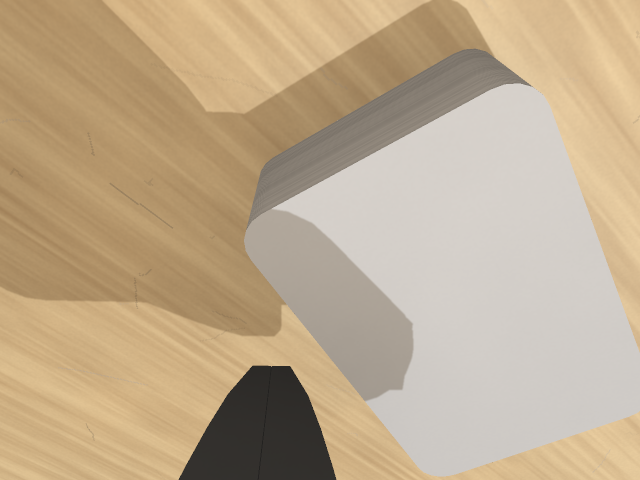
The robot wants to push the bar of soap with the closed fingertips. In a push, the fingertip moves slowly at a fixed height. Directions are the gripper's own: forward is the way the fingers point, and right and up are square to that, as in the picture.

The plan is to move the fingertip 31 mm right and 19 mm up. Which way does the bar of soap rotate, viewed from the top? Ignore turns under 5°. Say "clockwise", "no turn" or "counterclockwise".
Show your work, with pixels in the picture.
The push goes from (272, 382) to (402, 326).
In the picture, it goes mostly right.
The center of mass is at (454, 290). Projected to the push's height, it's at (459, 303).
The push's line passes through the center of mass.
Pushing right, through the center of mass, slides it with almost no turn.
Answer: no turn
